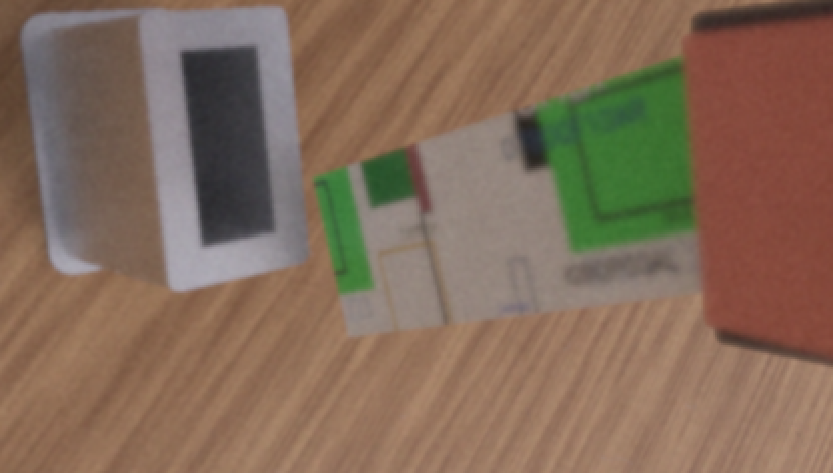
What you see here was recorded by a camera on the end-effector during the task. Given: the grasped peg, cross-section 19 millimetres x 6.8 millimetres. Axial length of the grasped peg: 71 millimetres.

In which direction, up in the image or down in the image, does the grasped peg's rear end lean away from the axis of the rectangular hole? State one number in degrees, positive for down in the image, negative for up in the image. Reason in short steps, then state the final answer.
Leading end at (347, 252)
30 mm back along its center line: (524, 212)
If it were straight, that would be at (520, 285)
The difference has a component of 72.6 px up in the image
At about 10.21 px/mm, that's 72.6 / 10.21 = 7.1 mm
Its rear end leans asin(7.1 / 30) = 14° that way, so its leading end points down in the image
So: -14
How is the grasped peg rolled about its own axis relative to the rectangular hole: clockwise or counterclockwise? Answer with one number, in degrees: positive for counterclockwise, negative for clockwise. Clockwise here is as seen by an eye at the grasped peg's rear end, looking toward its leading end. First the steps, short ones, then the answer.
Across its leading end, its midline runs from (332, 185) to (363, 320)
Matched to the rectangular hole, that would run from (332, 185) to (363, 320)
So it's rolled about 0°
So: 0
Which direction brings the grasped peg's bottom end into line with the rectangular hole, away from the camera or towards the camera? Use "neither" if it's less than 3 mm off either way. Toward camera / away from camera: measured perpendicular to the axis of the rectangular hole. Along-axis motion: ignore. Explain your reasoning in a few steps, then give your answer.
Leading end at (347, 252), rectangular hole at (229, 145)
Gap along the axis ≈ 2.2 mm
Pushed straight in, it lands at (337, 250)
Its miss has a component of 121.3 px away from the camera
Scale that way ≈ 7.44 px/mm
Offset = 121.3 / 7.44 = 16.3 mm
So: towards
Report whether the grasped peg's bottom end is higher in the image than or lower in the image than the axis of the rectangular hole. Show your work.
Leading end at (347, 252), rectangular hole at (229, 145)
Gap along the axis ≈ 2.2 mm
Pushed straight in, it lands at (337, 250)
Its miss has a component of 90.4 px down in the image
Scale that way ≈ 8.6 px/mm
Offset = 90.4 / 8.6 = 10.5 mm
So: lower
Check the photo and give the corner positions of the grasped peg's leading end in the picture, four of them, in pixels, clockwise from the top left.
(317, 188), (346, 182), (377, 316), (348, 324)
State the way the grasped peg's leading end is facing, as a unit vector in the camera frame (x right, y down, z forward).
[-0.66, 0.19, 0.73]
